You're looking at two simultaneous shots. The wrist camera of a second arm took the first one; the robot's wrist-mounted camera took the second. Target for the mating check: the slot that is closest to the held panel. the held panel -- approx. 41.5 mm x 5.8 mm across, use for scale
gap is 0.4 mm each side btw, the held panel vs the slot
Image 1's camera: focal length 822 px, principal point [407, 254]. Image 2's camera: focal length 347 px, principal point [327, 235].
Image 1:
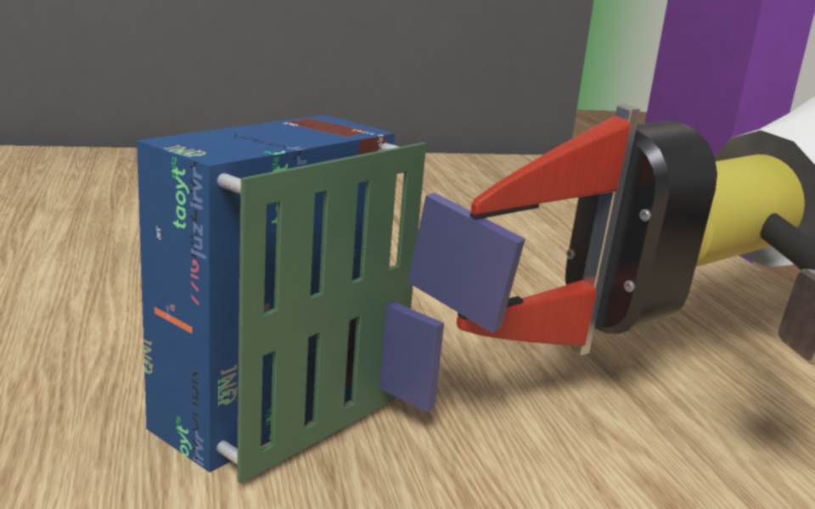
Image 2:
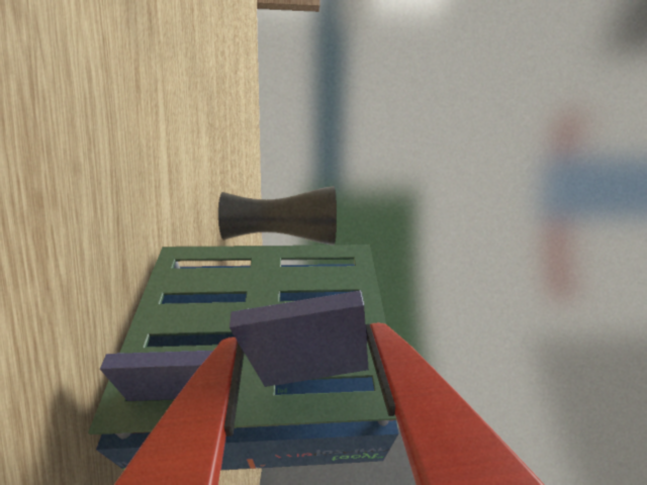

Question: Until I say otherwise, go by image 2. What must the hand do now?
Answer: Tilt the held panel's tail end 9 deg to the right, pivoting on its leading end. Twist it 3 deg clockwise, as seen from its tail end. Shift the held panel 4 mm to the right. Then push it straight in.
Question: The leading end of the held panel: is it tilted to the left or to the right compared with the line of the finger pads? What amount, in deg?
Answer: right, 7 deg
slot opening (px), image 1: [398, 221]
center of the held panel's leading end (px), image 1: [420, 238]
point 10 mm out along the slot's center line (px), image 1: [416, 227]
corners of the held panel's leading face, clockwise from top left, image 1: [425, 195], [434, 192], [415, 278], [407, 282]
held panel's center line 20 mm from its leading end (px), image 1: [458, 259]
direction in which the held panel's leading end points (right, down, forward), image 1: [-0.75, -0.43, 0.50]
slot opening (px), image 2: [324, 384]
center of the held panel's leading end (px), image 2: [316, 371]
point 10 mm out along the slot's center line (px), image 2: [325, 374]
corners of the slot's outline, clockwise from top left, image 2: [275, 379], [372, 375], [374, 390], [274, 394]
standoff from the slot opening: 13 mm
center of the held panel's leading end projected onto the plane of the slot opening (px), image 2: [315, 385]
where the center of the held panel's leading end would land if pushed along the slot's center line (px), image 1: [397, 230]
